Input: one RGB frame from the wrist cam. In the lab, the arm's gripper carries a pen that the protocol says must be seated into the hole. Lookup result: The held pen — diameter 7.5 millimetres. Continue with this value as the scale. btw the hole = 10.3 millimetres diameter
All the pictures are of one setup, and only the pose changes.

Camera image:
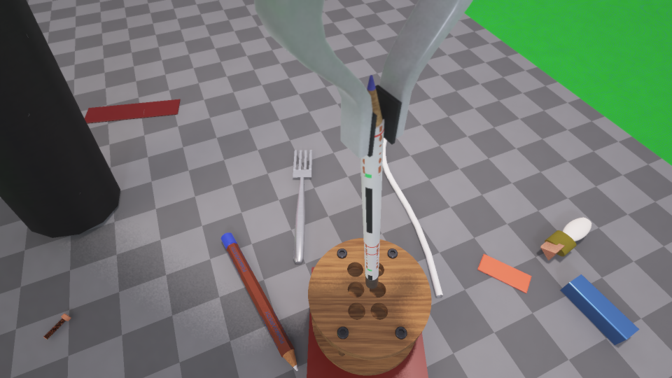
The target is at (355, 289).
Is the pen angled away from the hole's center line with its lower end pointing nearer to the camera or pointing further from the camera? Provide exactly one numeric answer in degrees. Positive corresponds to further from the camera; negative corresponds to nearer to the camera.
+4

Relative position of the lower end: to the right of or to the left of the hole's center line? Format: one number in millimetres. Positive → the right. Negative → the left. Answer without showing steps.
+9
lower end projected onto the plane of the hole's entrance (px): (370, 291)
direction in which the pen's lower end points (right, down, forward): [0.08, 0.57, 0.81]

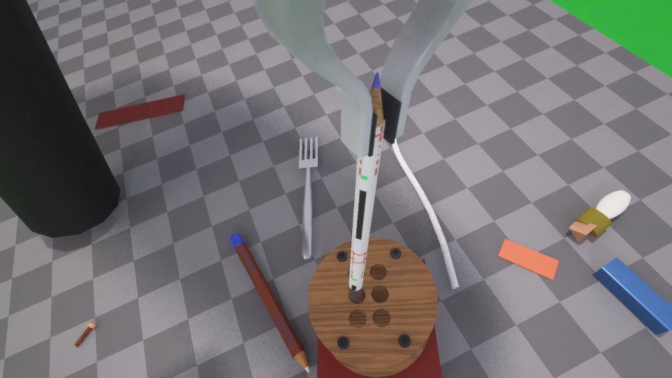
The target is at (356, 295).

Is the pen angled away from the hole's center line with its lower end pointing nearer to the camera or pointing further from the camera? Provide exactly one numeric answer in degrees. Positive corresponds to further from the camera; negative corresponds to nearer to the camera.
-3

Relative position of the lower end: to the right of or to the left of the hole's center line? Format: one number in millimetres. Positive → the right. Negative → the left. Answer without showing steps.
-1
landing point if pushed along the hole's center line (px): (355, 296)
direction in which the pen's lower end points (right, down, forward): [0.00, 0.62, 0.79]

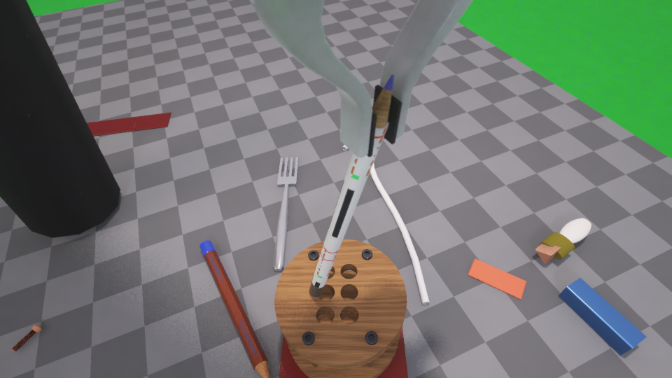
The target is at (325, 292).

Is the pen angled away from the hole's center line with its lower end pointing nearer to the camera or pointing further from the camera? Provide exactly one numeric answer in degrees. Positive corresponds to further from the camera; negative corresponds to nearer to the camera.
+7

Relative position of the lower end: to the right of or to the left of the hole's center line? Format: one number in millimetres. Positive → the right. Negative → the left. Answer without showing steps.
-6
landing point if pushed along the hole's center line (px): (315, 292)
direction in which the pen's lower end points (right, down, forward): [-0.18, 0.60, 0.78]

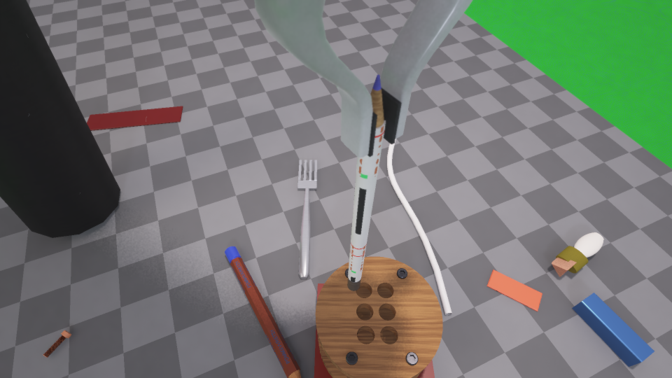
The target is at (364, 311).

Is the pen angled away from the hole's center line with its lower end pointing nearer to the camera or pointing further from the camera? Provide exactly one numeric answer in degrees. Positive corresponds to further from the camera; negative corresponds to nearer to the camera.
+2

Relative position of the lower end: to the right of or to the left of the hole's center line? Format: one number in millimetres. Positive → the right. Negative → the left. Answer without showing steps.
-9
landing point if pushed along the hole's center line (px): (352, 294)
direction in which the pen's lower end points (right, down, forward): [0.00, 0.58, 0.81]

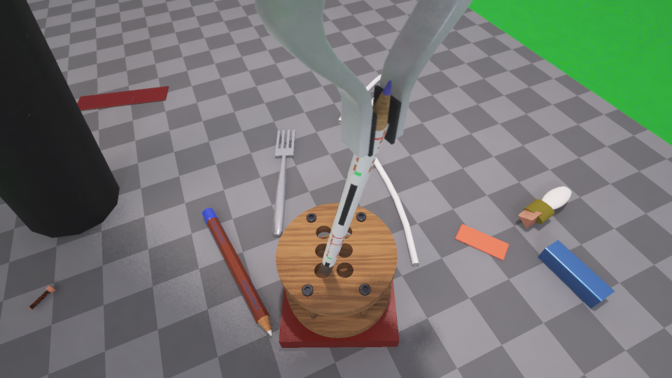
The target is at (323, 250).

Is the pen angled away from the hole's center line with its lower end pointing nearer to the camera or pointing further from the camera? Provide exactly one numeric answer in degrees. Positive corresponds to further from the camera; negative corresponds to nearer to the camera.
+9

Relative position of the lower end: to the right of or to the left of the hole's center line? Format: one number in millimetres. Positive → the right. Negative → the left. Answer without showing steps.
0
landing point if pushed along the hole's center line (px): (326, 270)
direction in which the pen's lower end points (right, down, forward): [-0.13, 0.51, 0.85]

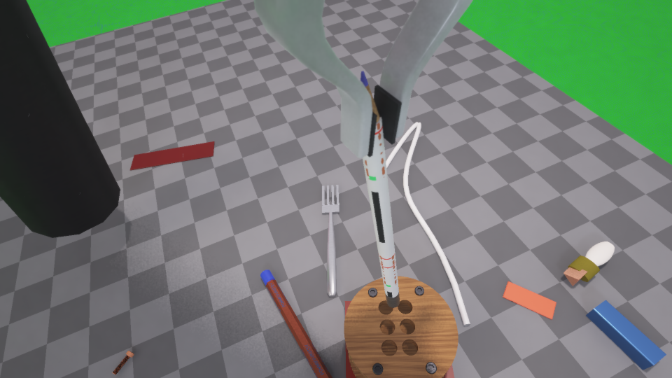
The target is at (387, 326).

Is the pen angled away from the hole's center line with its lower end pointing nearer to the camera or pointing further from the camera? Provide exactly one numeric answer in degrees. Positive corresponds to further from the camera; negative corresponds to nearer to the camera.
0

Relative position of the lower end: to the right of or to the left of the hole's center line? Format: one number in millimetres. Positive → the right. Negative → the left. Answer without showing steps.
+2
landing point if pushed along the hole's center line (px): (390, 330)
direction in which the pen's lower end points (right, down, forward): [0.17, 0.64, 0.75]

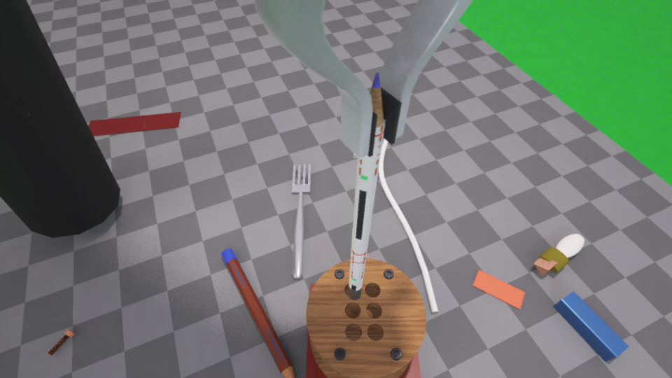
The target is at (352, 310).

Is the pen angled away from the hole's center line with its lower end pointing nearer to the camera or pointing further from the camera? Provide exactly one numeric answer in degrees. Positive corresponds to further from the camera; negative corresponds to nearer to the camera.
0

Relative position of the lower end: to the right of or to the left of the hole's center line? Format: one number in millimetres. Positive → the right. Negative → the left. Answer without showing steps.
0
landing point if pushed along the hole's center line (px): (352, 310)
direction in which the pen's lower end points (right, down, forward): [0.00, 0.62, 0.79]

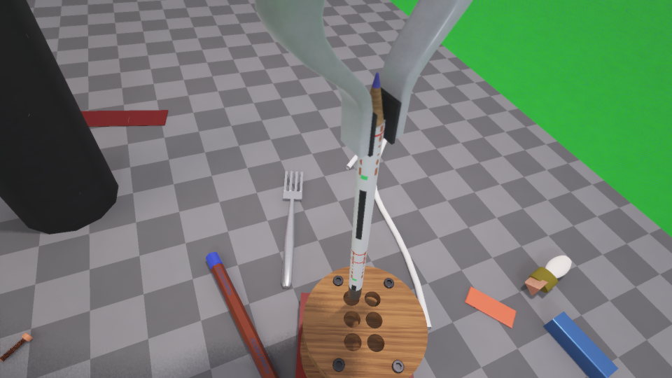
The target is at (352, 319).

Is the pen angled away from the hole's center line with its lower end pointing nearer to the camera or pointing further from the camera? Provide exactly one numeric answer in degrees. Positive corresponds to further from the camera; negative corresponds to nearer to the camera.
+5

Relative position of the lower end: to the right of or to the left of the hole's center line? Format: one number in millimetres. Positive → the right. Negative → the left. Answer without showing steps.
-3
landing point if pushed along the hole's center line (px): (350, 307)
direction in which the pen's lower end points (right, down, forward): [0.00, 0.62, 0.79]
